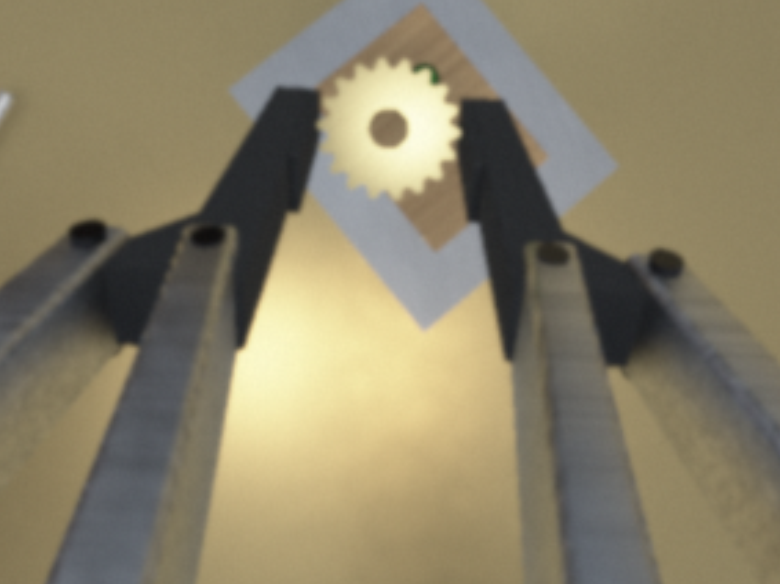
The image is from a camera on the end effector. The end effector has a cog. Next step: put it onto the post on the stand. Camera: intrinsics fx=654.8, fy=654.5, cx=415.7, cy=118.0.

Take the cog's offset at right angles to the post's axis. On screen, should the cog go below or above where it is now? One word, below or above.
above
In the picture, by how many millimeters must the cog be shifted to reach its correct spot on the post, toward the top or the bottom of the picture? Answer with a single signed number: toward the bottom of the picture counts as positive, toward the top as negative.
-15 mm
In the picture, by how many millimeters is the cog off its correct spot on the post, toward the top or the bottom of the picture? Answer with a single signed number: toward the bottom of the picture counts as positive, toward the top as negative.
+15 mm
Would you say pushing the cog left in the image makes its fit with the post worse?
Yes
